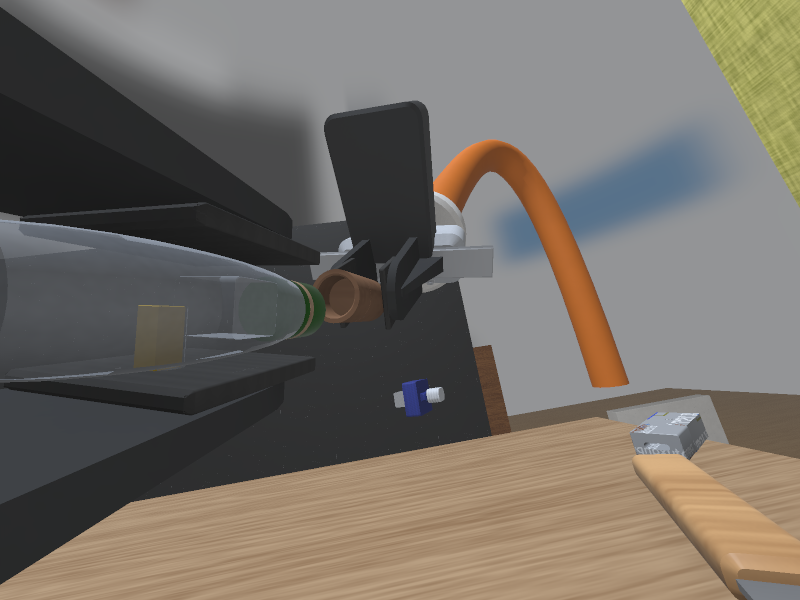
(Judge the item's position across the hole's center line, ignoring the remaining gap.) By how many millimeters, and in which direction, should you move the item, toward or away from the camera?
6 mm away from the camera

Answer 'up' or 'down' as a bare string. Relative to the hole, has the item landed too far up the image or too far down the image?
down

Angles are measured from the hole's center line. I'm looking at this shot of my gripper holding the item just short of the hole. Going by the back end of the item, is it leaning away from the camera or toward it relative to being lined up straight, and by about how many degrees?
Toward the camera, 2°
